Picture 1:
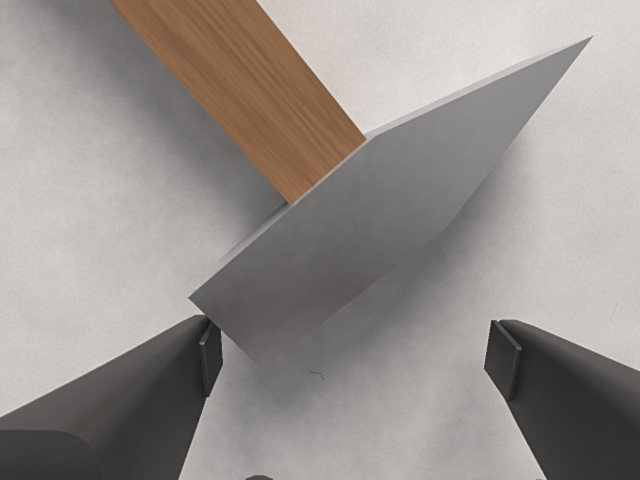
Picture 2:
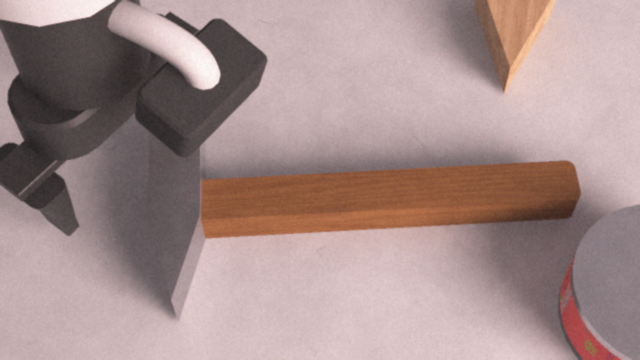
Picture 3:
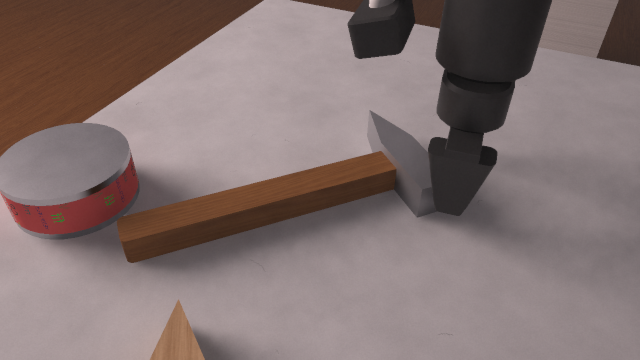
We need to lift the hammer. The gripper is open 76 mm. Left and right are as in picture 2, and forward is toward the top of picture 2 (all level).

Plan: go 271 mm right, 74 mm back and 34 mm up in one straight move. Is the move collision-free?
No
